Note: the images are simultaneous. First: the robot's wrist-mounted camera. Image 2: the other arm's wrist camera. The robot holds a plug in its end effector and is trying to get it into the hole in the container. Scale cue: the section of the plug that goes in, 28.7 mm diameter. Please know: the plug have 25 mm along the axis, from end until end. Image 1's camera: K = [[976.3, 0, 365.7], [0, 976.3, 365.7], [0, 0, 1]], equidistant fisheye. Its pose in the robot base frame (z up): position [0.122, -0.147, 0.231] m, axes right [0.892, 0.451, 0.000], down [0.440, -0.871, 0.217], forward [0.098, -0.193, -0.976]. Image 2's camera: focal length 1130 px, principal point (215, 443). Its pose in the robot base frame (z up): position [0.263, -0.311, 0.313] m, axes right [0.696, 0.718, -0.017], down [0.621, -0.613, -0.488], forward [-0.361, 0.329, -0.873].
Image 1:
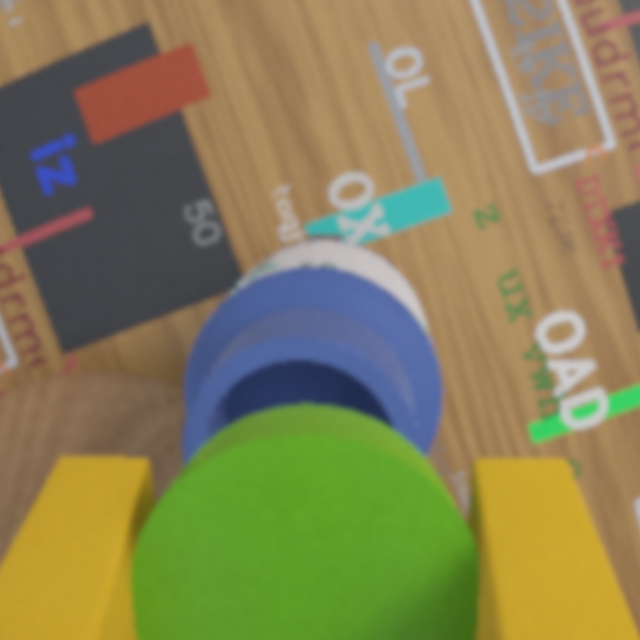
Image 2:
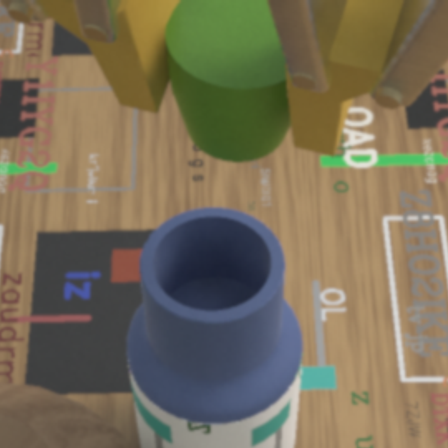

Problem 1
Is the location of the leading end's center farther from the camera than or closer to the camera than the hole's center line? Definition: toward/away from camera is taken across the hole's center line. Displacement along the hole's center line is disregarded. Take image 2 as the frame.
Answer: farther
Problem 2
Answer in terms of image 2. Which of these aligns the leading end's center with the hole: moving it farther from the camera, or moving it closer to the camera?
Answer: closer
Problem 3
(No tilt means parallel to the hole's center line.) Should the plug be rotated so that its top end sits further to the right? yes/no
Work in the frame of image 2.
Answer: no
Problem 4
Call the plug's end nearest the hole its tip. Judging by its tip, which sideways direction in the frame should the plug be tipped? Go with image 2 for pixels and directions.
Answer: Right
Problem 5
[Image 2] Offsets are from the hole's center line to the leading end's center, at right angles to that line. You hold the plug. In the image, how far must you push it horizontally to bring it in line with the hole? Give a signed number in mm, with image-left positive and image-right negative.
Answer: +6.3 mm
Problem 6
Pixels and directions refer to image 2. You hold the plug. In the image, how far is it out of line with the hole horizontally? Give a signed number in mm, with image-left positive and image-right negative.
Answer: -6.3 mm
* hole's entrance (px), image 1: (300, 455)
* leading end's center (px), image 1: (310, 503)
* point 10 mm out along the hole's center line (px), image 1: (295, 476)
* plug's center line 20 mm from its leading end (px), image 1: (307, 581)
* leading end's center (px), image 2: (236, 123)
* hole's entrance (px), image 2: (212, 262)
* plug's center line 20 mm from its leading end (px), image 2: (240, 52)
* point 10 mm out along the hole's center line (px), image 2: (211, 236)
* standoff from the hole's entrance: 40.8 mm
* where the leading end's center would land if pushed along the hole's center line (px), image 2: (236, 243)
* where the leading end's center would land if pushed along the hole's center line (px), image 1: (325, 406)
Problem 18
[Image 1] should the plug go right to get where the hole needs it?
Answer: no
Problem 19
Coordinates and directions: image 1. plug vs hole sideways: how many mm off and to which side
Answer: 2.4 mm, right
